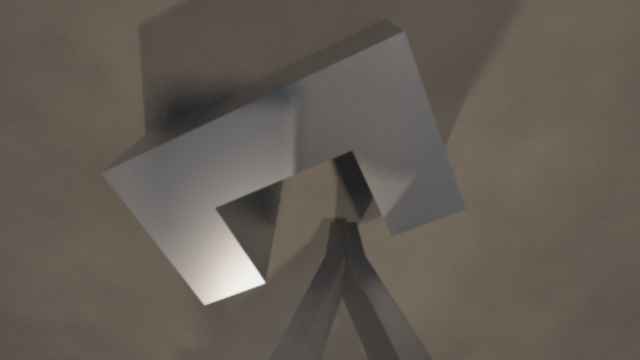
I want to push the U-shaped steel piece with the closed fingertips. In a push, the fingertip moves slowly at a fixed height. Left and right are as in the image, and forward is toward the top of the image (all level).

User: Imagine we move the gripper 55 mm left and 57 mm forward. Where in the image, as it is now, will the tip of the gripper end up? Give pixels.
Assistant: [183, 104]

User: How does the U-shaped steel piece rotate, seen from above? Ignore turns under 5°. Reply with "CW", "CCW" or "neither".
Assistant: CW
